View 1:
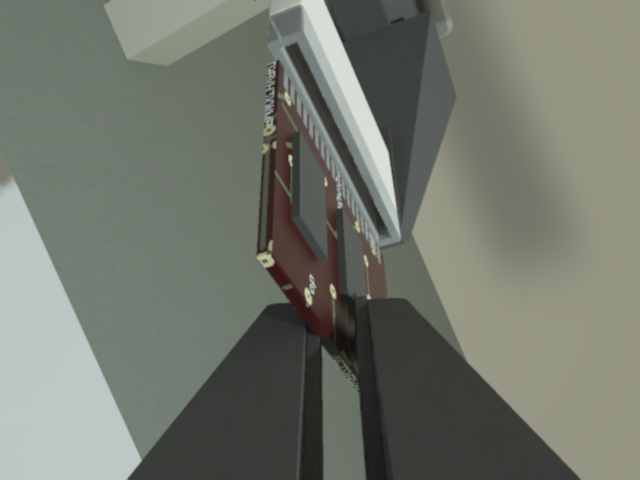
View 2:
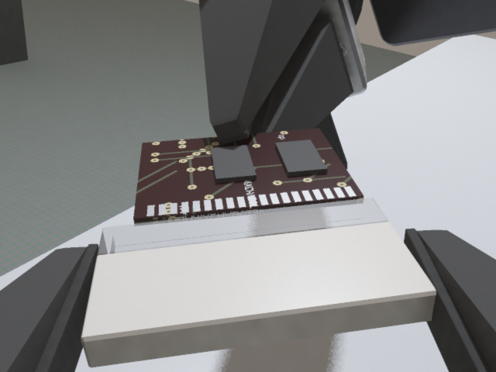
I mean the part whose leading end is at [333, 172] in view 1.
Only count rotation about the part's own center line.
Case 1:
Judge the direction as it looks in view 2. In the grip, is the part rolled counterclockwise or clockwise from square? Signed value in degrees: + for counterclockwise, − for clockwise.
-20

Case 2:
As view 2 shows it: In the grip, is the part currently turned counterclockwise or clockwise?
clockwise
